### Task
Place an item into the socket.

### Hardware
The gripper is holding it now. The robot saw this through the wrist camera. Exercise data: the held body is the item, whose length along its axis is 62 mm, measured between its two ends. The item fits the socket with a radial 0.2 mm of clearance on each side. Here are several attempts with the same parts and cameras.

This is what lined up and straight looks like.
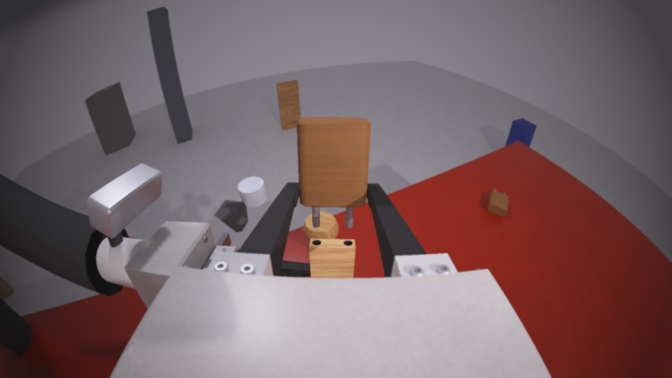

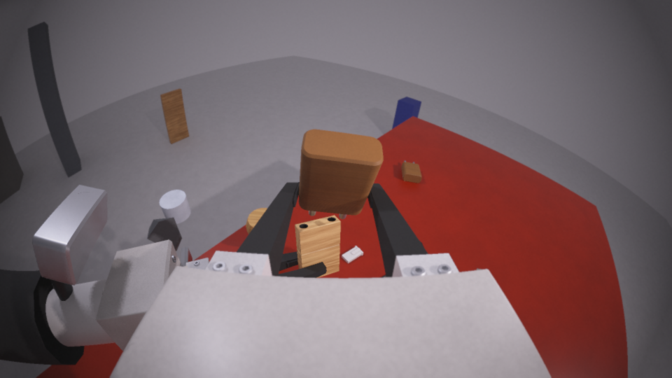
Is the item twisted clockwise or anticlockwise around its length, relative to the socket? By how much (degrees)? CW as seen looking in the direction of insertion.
27° clockwise

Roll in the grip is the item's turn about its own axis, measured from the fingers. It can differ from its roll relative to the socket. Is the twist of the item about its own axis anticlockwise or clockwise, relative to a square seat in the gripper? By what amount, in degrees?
2° clockwise

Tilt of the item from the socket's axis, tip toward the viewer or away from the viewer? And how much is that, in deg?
30° away

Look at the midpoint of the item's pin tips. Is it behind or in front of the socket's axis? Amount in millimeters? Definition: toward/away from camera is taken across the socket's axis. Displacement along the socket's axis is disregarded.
2.5 mm behind

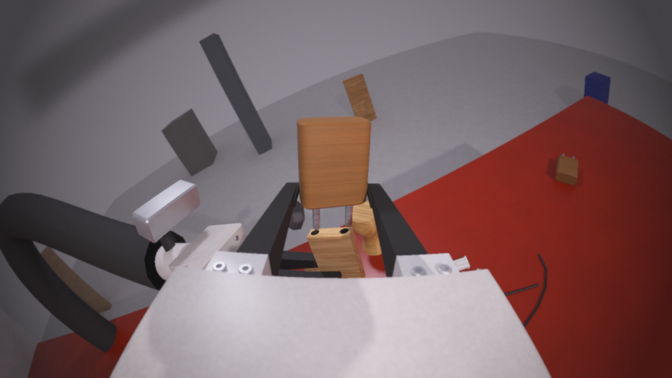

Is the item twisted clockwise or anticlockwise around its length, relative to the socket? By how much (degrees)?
29° anticlockwise

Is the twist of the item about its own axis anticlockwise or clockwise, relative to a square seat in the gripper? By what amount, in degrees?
14° anticlockwise

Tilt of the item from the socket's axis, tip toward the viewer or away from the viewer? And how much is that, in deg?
3° away

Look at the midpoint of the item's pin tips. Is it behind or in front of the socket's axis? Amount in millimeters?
2.9 mm in front

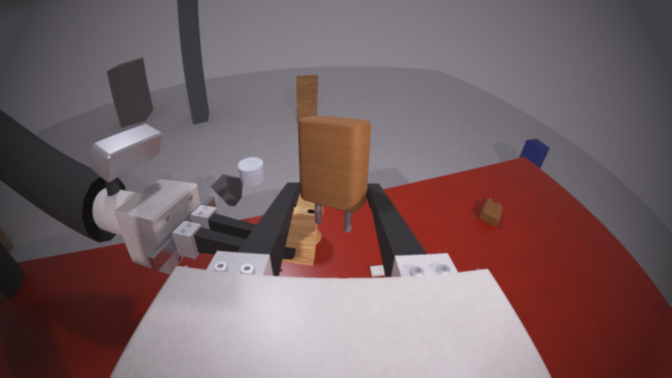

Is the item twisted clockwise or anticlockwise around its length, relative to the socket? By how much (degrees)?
23° clockwise

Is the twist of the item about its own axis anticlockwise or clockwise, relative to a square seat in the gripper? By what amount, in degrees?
28° clockwise

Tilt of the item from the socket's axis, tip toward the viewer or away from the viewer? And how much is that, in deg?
1° toward

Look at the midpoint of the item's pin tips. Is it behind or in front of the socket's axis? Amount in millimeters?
19.5 mm in front

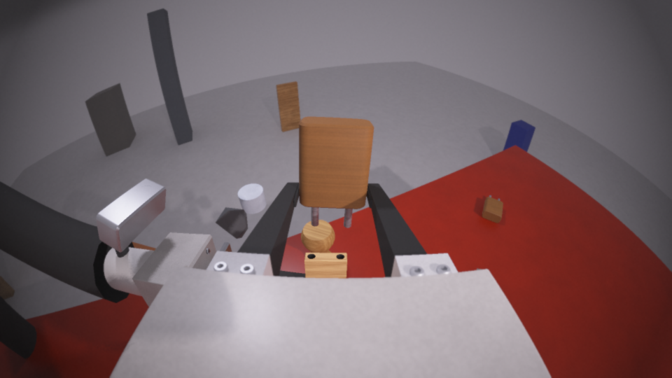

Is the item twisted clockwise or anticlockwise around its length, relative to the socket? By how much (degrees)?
0°

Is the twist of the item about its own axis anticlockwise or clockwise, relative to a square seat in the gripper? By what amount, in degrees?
0°

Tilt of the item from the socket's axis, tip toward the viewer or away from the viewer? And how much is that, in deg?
3° away

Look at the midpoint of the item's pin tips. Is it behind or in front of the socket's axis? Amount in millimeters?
3.7 mm in front

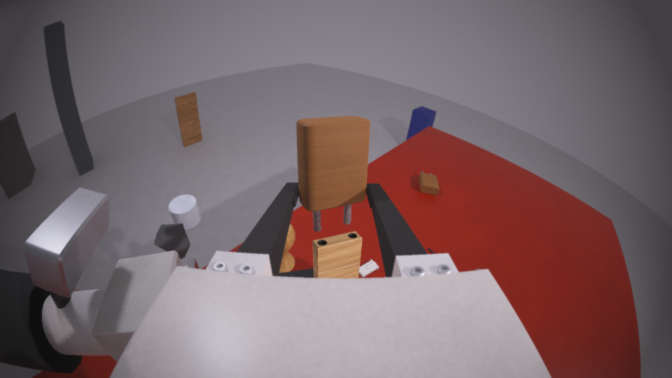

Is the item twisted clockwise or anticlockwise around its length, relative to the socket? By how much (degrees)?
1° anticlockwise

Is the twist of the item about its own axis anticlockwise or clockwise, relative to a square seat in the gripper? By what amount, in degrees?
25° anticlockwise

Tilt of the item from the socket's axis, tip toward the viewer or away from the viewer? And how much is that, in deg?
2° away

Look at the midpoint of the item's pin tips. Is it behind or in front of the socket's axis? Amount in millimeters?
6.2 mm behind

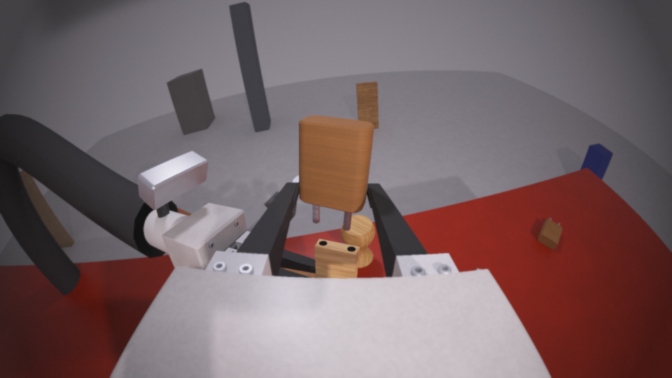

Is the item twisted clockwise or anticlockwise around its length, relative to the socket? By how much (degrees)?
0°

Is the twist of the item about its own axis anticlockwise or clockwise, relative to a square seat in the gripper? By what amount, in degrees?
18° clockwise

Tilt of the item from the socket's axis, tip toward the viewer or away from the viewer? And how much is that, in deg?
4° away

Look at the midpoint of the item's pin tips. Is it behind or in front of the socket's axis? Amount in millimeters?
3.8 mm in front

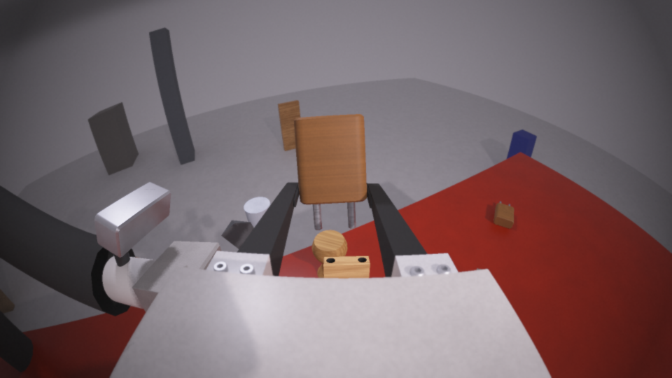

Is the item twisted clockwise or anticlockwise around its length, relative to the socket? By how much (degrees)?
0°

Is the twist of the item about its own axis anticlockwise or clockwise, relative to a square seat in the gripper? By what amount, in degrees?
0°

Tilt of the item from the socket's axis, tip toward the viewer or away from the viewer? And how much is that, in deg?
7° toward

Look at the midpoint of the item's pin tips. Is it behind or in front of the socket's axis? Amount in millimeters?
0.5 mm behind
